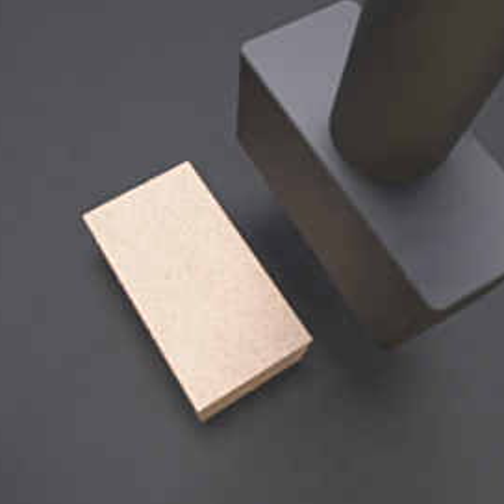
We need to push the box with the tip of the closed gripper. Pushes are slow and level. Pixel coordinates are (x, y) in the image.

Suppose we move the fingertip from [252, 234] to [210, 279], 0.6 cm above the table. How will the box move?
It slides along with almost no turn.
